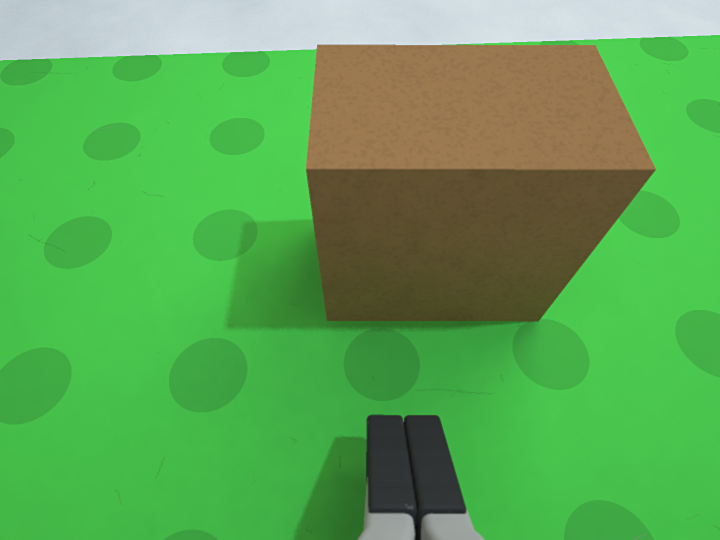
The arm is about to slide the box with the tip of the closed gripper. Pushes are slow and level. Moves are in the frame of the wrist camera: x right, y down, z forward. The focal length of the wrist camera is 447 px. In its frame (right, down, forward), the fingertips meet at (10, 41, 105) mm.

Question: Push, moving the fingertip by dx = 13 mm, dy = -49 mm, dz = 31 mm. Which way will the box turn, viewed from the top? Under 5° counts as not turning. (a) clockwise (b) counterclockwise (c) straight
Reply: c

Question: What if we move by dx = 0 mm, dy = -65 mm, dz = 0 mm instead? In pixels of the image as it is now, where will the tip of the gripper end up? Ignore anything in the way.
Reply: (402, 164)

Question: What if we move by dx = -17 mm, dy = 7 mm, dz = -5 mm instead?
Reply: (328, 485)
